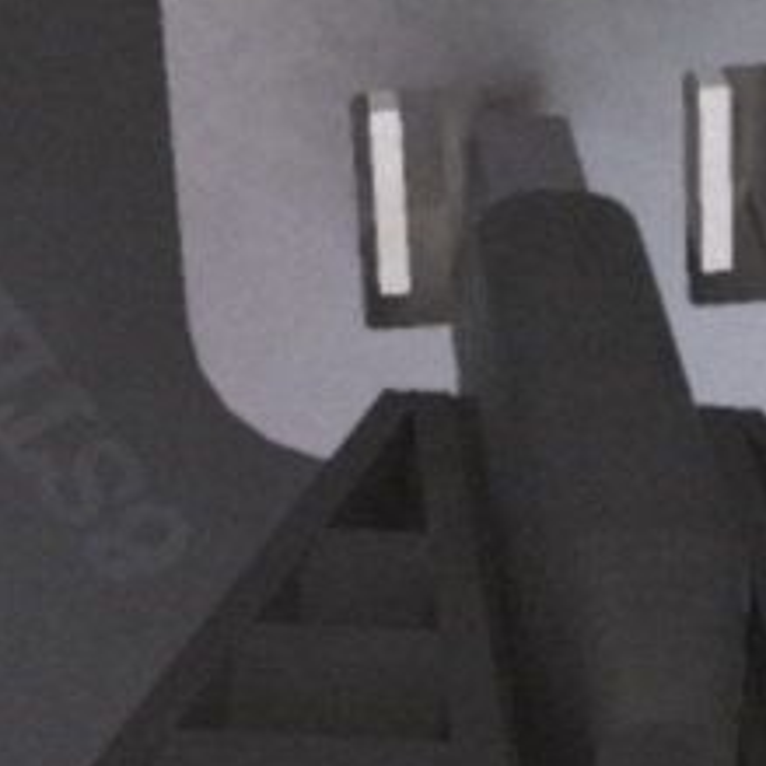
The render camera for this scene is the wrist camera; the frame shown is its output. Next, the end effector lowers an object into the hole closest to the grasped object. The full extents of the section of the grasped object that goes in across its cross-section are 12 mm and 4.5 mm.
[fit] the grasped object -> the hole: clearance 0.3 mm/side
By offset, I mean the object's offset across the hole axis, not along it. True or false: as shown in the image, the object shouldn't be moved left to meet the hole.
False

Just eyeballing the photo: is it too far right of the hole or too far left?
It's too far right.

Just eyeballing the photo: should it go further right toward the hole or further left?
It should go further left.

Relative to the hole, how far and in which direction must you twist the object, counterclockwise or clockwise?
Twist it 7° counterclockwise.

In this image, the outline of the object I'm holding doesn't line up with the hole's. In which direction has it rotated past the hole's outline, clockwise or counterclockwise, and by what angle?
Clockwise, 7°.

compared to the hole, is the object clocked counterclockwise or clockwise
clockwise
